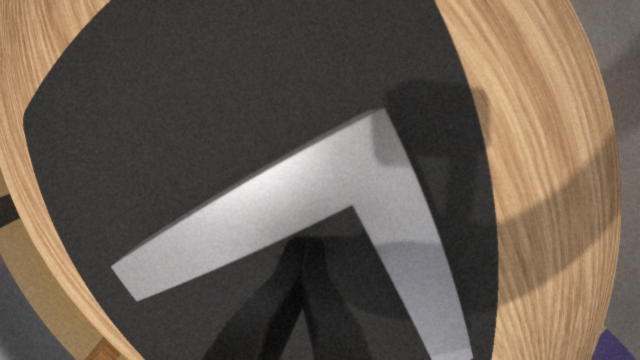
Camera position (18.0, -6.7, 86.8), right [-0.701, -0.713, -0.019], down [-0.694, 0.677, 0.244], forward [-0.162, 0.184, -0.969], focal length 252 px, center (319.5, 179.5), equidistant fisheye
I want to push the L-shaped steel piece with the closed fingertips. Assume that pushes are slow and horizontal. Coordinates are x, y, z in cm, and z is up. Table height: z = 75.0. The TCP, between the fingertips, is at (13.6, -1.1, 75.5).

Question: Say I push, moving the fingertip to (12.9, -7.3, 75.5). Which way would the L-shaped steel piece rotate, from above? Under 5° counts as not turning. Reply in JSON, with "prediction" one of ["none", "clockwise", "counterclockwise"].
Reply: {"prediction": "none"}
